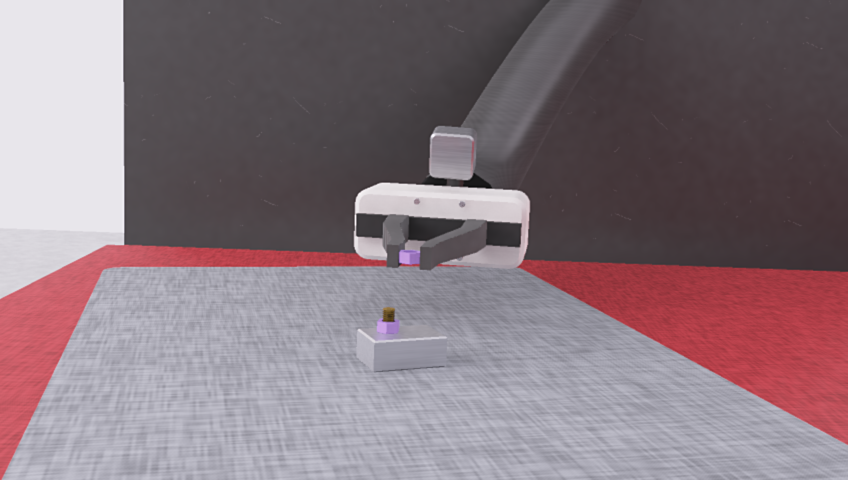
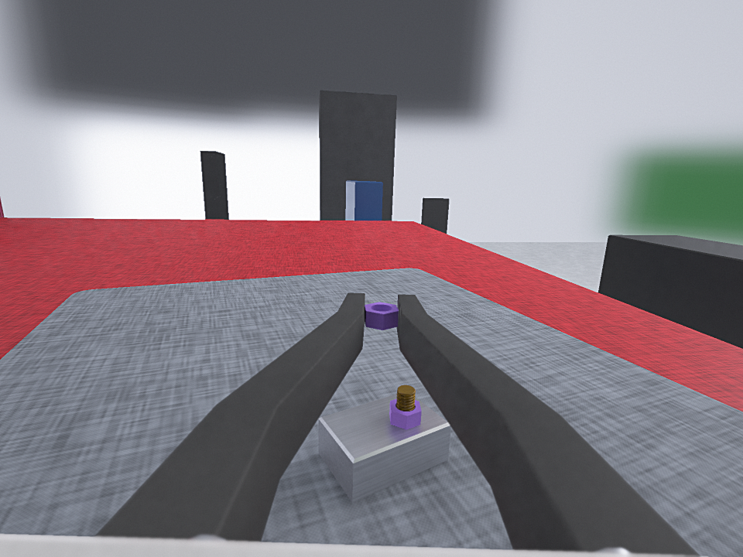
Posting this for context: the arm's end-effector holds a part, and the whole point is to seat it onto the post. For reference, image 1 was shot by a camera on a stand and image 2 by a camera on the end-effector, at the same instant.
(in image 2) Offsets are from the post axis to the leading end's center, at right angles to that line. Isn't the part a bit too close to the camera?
Yes

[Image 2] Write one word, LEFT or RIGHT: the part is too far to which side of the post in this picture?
LEFT

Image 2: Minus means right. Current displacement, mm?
12 mm
